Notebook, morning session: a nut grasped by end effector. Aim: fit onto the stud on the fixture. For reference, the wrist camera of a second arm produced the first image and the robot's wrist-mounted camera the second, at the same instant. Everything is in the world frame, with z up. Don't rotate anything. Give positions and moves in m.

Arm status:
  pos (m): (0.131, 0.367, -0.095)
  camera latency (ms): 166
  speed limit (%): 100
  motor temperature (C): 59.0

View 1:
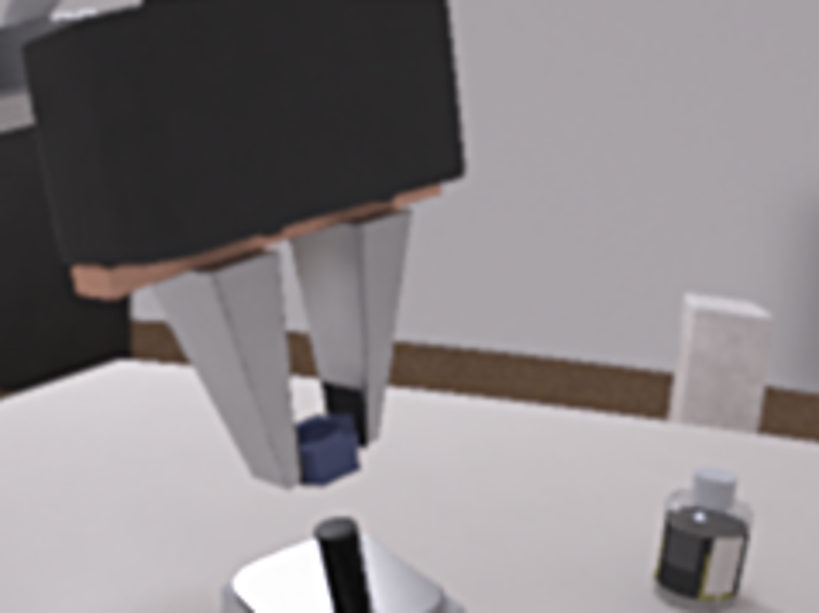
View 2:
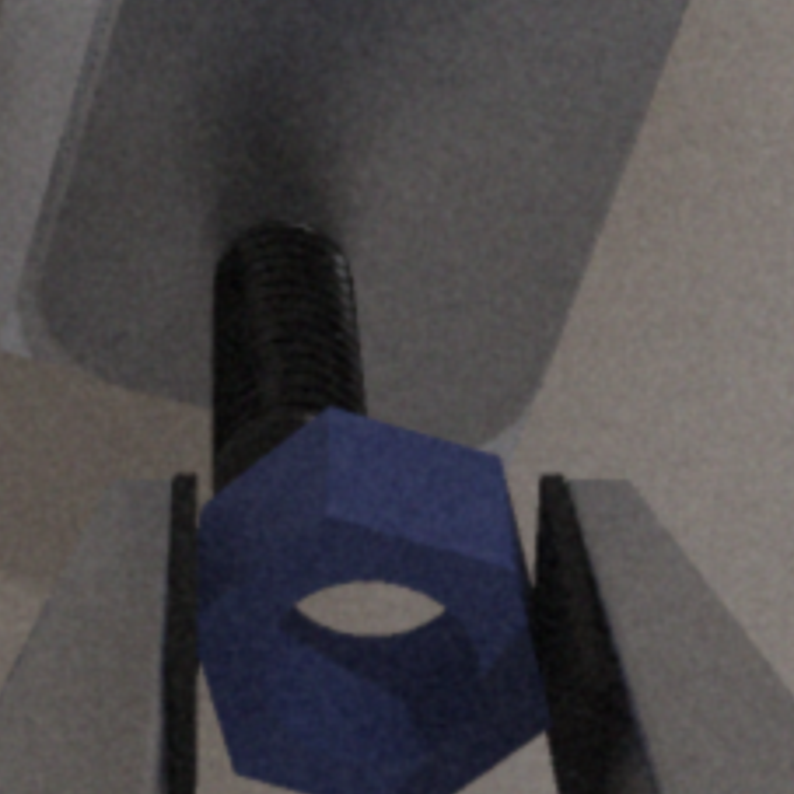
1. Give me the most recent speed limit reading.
100%
